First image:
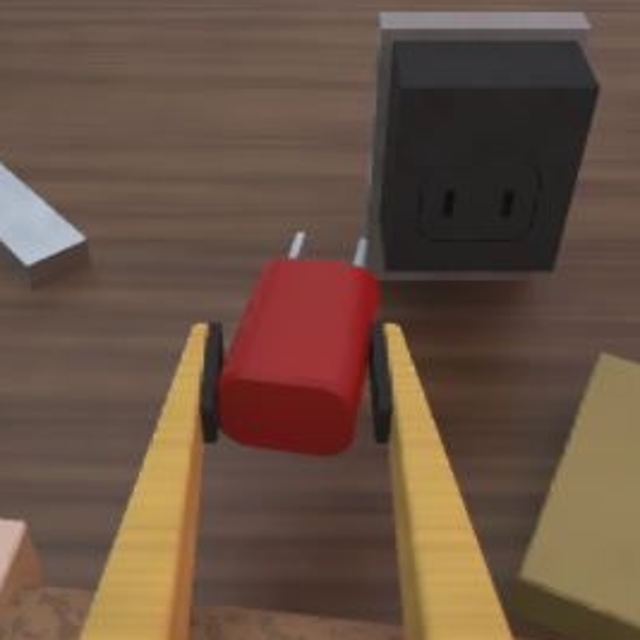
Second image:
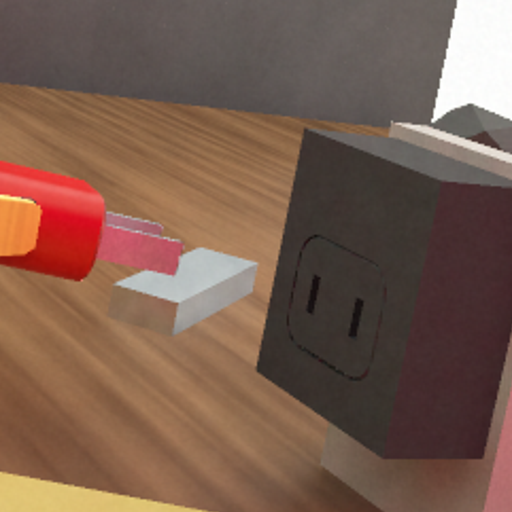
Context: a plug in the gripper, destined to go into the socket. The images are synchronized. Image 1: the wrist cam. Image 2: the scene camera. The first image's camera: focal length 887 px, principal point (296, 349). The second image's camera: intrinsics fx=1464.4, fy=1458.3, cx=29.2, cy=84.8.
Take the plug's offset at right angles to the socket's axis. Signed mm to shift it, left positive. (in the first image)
-31.3 mm
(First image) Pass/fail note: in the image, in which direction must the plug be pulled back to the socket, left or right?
Right
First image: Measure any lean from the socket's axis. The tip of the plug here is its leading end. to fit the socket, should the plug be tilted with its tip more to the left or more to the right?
left
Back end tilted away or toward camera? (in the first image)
toward
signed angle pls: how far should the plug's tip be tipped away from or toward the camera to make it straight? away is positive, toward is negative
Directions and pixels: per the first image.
-8°
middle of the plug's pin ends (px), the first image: (331, 248)
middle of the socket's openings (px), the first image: (478, 204)
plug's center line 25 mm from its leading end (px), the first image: (311, 319)
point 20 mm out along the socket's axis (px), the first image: (493, 261)
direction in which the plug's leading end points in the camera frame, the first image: [0.18, -0.60, 0.78]
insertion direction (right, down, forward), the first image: [0.00, -0.69, 0.72]
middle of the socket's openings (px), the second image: (334, 306)
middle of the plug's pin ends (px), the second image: (168, 249)
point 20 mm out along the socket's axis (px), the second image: (234, 301)
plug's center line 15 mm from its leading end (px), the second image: (94, 232)
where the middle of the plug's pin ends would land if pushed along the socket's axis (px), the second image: (237, 254)
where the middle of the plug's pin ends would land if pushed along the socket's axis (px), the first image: (329, 205)
